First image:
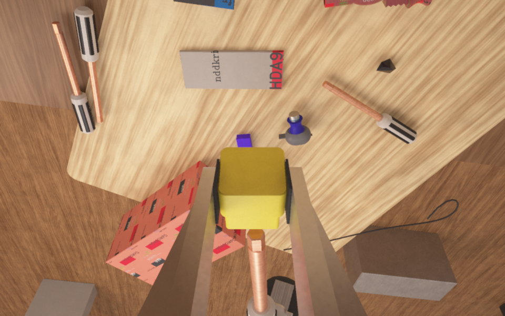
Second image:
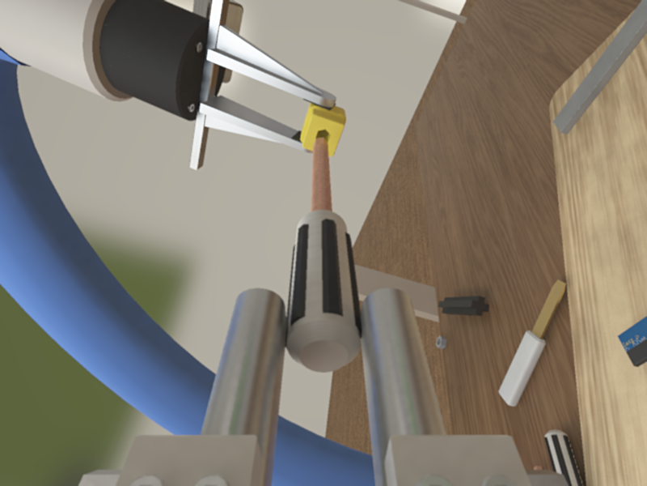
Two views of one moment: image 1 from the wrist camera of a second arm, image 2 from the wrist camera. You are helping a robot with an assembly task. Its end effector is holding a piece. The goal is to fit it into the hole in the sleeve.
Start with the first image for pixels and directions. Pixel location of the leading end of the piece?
(255, 232)
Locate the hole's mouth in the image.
(252, 208)
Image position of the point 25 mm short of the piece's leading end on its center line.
(257, 260)
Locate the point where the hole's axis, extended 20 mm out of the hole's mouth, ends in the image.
(252, 234)
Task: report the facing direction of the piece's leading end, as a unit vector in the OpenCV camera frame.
[-0.05, -0.67, -0.74]
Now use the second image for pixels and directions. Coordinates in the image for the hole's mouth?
(323, 136)
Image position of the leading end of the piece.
(320, 143)
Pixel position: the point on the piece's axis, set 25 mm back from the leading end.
(320, 162)
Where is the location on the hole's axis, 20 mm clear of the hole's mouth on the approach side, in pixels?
(323, 150)
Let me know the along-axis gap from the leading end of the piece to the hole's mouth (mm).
15.4 mm
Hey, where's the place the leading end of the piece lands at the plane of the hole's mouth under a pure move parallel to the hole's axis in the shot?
(320, 133)
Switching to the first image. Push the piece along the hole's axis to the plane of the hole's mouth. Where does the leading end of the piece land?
(256, 212)
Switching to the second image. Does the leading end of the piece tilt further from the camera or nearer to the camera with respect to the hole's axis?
further
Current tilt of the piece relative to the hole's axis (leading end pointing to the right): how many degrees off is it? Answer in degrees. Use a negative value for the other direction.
-1
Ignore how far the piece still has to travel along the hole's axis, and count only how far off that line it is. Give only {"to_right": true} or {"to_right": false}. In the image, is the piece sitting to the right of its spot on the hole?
{"to_right": false}
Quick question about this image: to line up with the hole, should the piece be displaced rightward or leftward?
It should be displaced rightward.
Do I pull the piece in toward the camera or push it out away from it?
Push it out away from the camera, 1.9 mm.
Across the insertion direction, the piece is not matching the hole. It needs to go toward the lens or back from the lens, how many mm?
Back from the lens, 1.9 mm.
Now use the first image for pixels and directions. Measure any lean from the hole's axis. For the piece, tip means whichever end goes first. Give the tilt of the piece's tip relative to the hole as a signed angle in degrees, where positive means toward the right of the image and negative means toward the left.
-3°
